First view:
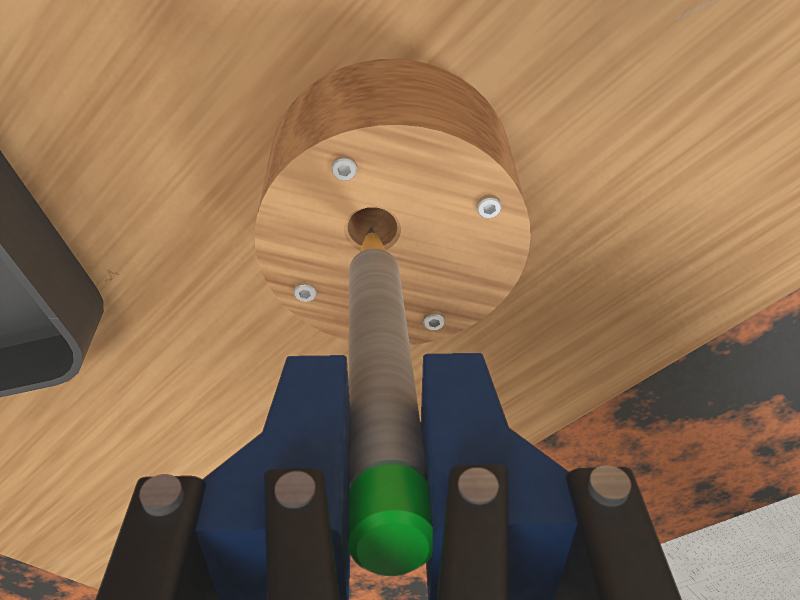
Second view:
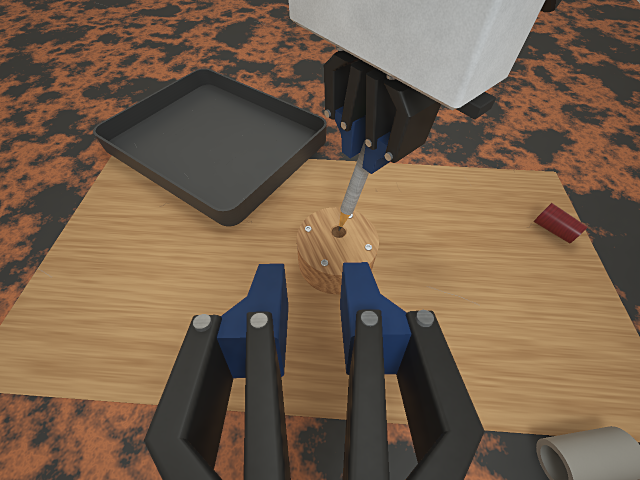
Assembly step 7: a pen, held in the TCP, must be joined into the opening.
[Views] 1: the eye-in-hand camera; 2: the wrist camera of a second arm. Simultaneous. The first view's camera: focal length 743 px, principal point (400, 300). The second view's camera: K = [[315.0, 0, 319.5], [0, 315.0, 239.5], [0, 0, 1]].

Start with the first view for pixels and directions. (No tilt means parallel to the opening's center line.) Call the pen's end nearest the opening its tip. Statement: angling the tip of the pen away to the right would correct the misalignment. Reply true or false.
true
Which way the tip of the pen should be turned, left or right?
It should be turned to the right.
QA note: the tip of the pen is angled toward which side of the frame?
Left
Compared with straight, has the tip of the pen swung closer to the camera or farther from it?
farther
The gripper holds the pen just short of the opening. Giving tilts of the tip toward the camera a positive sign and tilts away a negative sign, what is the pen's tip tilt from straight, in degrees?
-14°
